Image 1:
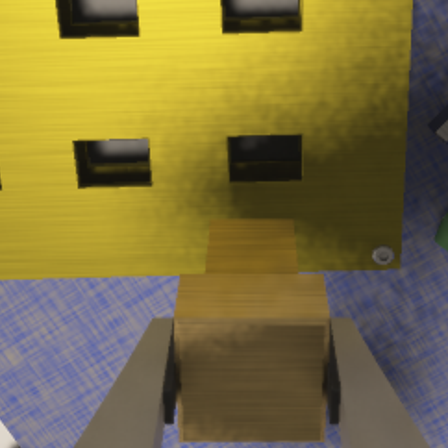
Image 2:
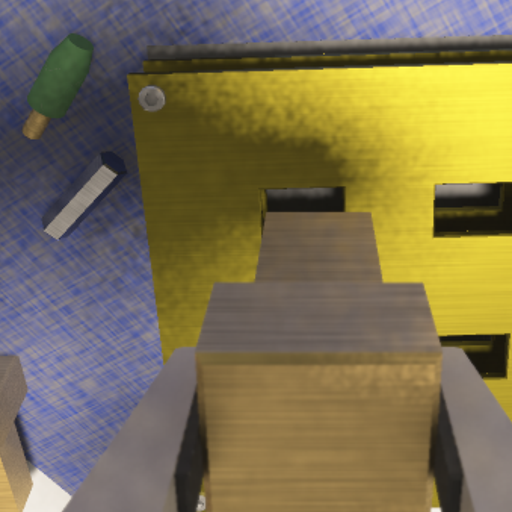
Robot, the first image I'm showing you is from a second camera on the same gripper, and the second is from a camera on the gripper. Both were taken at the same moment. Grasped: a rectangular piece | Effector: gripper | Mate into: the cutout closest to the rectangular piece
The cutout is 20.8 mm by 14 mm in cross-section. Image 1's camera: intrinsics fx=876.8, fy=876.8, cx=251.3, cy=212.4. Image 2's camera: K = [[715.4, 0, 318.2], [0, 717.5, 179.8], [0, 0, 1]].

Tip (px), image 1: (251, 244)
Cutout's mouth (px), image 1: (265, 159)
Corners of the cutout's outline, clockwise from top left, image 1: (227, 137), (301, 135), (302, 181), (229, 183)
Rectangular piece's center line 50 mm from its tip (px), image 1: (251, 356)
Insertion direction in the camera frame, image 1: [0.00, -0.42, 0.91]
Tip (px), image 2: (318, 244)
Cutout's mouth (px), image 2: (303, 215)
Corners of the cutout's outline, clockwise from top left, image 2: (260, 190), (344, 187), (345, 239), (263, 241)
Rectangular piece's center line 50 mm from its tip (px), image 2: (318, 406)
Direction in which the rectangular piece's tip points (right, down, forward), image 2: [0.00, -0.35, 0.94]
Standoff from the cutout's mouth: 35.6 mm
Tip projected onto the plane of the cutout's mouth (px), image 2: (318, 181)
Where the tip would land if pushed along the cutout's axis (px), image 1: (251, 188)

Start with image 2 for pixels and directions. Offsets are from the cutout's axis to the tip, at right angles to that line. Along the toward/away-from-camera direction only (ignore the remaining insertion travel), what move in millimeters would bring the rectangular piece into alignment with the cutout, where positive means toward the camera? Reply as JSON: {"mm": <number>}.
{"mm": -9.2}

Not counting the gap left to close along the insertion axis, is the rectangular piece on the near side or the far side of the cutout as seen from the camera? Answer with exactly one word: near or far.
near

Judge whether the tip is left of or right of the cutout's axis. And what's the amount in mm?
Right, 3.7 mm

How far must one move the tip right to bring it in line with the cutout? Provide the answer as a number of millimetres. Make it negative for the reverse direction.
-3.7

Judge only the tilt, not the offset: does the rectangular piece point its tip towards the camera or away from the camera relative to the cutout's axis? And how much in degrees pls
0°

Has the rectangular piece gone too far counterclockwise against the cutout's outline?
No

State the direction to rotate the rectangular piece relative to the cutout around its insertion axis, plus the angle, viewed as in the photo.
counterclockwise, 2°

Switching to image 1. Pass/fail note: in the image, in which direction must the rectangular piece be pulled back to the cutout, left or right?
Right

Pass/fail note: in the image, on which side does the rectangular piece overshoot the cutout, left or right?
Left
